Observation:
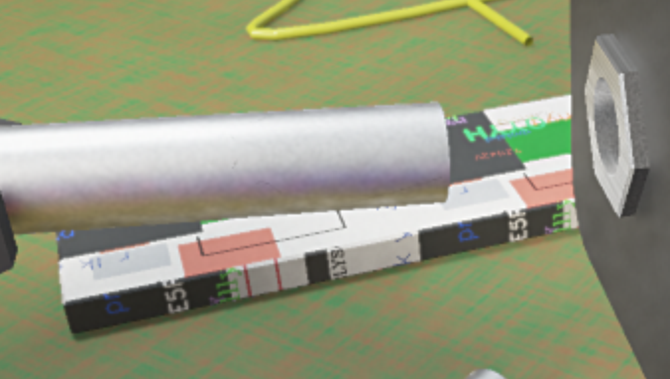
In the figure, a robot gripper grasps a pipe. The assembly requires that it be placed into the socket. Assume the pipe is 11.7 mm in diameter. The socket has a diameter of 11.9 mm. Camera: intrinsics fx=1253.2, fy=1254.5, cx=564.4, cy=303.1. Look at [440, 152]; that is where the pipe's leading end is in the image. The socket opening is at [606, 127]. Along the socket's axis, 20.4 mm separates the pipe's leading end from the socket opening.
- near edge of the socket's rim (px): [618, 125]
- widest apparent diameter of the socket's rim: 99 px
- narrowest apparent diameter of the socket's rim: 23 px
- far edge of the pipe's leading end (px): [433, 153]
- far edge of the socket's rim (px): [594, 128]
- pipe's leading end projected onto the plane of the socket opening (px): [609, 132]
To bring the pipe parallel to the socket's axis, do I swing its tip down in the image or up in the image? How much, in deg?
3° up
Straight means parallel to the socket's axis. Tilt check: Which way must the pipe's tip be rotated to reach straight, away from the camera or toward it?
The tip must be rotated 3° toward the camera.
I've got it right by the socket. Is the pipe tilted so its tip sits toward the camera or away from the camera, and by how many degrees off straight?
Tip away from the camera, 3°
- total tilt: 4°
